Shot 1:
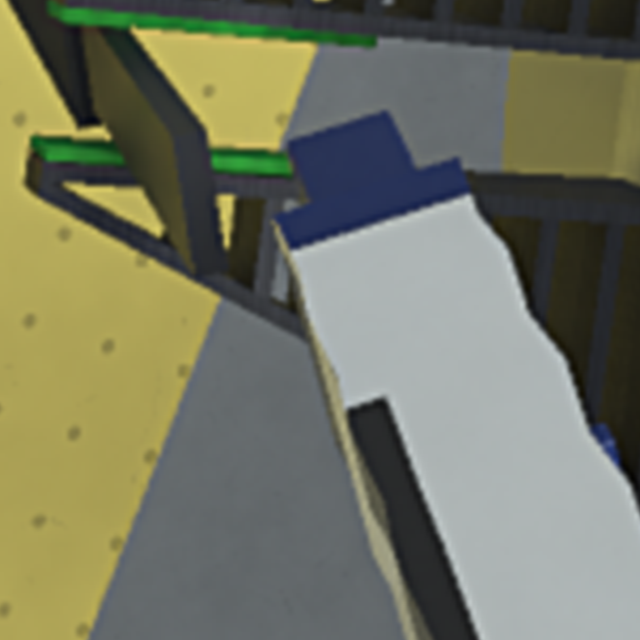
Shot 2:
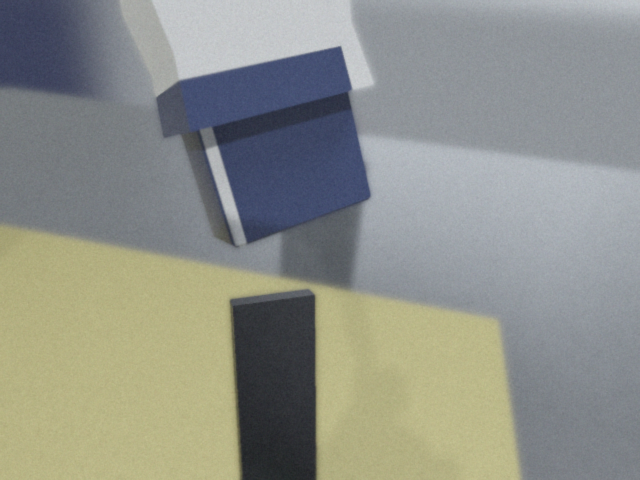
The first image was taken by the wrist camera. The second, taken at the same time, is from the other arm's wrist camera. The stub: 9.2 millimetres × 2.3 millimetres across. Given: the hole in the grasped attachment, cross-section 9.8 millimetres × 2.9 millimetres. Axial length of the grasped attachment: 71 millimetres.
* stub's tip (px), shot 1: (200, 204)
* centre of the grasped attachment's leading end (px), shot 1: (361, 219)
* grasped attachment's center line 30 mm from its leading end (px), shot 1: (490, 524)
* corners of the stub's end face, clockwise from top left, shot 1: (171, 136), (207, 129), (229, 271), (194, 278)
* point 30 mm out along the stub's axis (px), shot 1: (303, 358)
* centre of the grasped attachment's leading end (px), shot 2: (293, 219)
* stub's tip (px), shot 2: (272, 296)
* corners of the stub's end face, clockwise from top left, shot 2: (228, 298), (309, 287), (315, 294), (232, 305)
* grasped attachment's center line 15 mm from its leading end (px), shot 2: (246, 44)
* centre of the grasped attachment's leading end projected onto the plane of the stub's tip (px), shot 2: (295, 324)
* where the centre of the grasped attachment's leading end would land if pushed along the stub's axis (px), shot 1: (323, 176)

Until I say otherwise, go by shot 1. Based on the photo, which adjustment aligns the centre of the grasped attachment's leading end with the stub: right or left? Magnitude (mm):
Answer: left, 8 mm

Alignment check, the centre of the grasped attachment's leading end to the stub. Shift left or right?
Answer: left

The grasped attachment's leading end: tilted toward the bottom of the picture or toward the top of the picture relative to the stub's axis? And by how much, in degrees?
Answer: up, 14°

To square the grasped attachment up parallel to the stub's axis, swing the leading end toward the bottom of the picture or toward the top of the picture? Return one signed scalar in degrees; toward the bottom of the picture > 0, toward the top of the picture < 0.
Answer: +14

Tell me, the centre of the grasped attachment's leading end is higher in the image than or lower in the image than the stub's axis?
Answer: higher

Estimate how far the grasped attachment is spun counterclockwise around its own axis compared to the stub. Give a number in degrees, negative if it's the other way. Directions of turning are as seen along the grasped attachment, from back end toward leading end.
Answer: +8

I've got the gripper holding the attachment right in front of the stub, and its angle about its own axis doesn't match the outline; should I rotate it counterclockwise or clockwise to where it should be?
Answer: Rotate it 8° clockwise.

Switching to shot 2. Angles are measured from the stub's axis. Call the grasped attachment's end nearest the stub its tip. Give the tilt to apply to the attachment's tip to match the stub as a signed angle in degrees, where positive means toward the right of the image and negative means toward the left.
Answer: -14°

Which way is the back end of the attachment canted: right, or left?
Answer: It's canted left.
